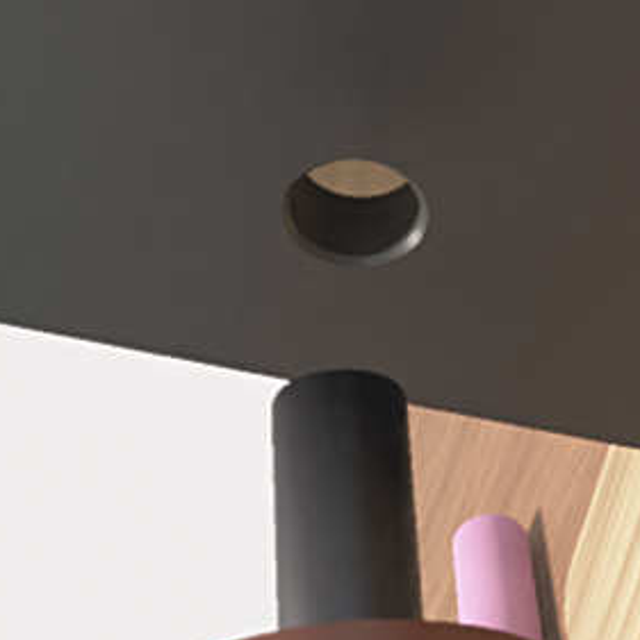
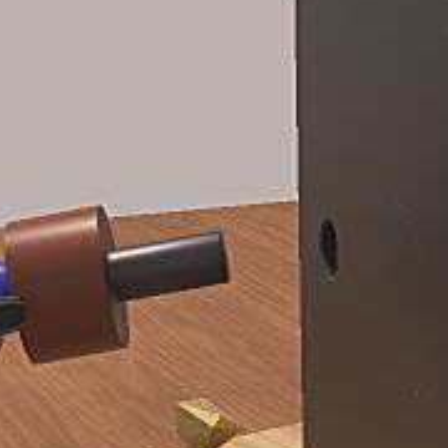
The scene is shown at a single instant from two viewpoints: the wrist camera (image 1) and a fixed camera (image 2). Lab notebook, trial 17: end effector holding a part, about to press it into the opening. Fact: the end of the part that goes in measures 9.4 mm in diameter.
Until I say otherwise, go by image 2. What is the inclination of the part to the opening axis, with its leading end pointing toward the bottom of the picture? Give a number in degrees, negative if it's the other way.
-6
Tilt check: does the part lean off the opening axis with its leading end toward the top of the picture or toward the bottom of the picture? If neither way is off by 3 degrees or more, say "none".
up
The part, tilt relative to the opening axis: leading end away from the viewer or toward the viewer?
toward
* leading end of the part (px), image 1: [338, 398]
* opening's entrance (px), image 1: [354, 214]
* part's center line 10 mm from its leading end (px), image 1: [346, 536]
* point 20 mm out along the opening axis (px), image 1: [340, 413]
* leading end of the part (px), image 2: [225, 255]
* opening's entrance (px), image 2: [328, 249]
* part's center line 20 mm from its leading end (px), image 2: [113, 276]
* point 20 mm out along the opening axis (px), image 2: [218, 257]
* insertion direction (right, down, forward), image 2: [0.98, -0.08, 0.20]
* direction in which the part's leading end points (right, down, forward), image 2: [0.98, -0.18, -0.07]
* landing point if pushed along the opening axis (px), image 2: [328, 248]
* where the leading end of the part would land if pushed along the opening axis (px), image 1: [352, 214]
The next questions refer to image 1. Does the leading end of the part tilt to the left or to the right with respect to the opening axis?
left
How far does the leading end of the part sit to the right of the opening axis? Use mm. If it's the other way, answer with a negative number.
-0.2
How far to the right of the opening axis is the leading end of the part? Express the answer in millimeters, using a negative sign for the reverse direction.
-0.2
